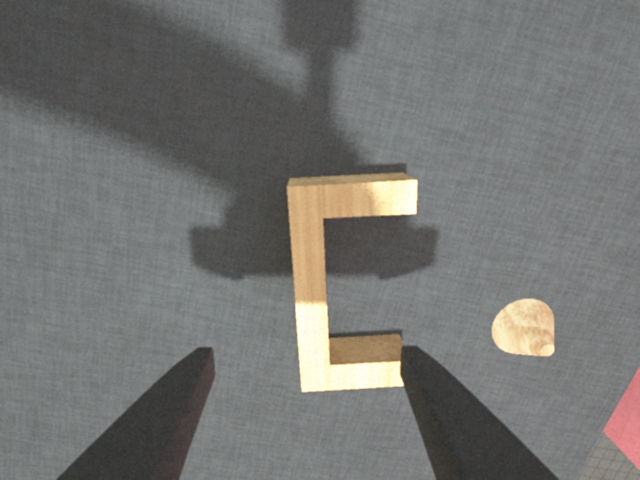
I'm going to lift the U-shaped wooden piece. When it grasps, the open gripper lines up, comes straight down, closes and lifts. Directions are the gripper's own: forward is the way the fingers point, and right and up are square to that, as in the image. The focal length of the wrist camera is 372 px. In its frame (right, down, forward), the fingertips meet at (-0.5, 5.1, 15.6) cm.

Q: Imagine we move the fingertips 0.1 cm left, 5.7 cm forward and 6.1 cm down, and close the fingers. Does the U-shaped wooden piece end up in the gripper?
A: No.

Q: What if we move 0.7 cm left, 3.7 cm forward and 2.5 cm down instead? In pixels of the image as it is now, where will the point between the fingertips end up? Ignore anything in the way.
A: (295, 357)

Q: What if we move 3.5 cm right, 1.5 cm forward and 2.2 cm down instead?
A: (381, 378)

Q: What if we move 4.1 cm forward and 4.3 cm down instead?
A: (308, 380)

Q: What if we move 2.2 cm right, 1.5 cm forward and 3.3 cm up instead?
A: (359, 273)

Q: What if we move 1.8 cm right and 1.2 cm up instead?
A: (351, 335)

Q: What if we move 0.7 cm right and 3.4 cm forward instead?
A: (320, 318)

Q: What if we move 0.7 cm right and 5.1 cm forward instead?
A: (320, 303)

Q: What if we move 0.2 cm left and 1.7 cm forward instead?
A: (304, 337)
